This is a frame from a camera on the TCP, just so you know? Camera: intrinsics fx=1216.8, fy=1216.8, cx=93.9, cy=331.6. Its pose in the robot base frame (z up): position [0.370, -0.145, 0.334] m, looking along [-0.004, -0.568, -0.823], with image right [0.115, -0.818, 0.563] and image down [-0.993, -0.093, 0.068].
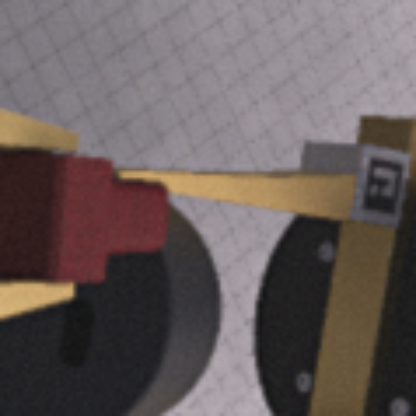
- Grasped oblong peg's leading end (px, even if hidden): (154, 215)
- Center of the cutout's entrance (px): (75, 333)
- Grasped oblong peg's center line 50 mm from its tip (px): (24, 214)
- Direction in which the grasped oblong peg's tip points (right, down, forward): [0.42, -0.08, 0.91]
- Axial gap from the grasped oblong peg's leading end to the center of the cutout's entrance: 0.4 mm
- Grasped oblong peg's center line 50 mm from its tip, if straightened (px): (16, 197)
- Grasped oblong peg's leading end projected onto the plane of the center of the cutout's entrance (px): (155, 215)
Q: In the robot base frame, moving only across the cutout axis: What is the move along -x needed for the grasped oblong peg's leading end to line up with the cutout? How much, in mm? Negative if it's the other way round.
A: 22.8
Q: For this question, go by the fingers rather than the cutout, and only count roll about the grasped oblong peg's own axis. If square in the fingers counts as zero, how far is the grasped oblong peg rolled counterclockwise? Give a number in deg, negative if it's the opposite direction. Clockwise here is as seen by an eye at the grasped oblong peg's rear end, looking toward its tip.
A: -3
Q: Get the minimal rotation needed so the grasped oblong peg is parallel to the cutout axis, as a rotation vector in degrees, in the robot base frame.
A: [-2, 1, -2]
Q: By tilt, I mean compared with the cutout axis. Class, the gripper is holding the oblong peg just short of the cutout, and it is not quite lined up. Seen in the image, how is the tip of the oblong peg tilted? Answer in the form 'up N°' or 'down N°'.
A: up 3°
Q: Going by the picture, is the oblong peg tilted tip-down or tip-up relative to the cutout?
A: tip-up
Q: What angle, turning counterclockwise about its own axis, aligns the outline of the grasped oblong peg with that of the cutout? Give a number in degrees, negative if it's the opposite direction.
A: -3
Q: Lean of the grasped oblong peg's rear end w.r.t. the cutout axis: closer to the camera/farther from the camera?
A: Closer
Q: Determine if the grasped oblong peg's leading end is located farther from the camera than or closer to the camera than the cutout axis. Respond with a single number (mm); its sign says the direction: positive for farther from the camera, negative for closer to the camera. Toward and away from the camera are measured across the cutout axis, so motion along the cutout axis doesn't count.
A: -15.8
